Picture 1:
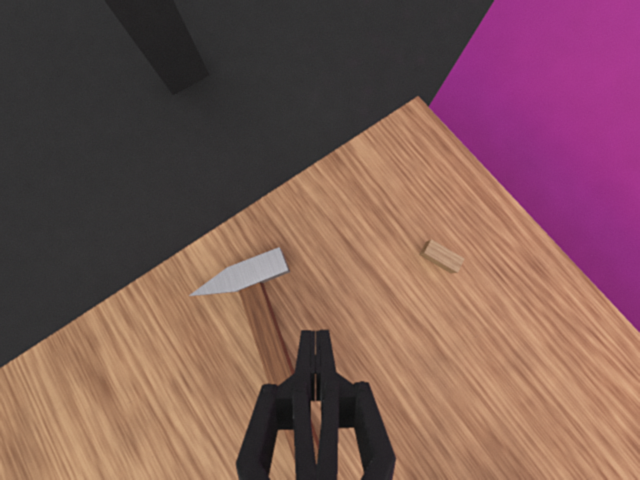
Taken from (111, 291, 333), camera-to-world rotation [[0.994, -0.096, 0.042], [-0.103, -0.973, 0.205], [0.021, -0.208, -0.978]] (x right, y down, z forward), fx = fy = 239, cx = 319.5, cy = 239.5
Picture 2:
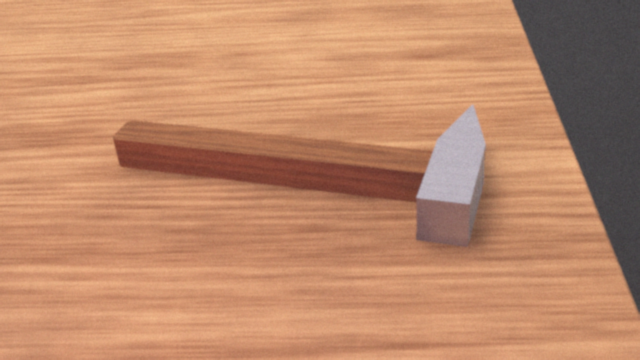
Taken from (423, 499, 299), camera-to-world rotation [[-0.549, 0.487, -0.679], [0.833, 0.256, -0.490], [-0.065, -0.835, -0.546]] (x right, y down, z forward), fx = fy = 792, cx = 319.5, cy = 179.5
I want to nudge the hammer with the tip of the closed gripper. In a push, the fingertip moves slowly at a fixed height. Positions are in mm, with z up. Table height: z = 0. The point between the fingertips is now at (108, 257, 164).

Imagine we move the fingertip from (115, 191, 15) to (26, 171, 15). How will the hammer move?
It slides, and turns clockwise by about 25° (seen from above).
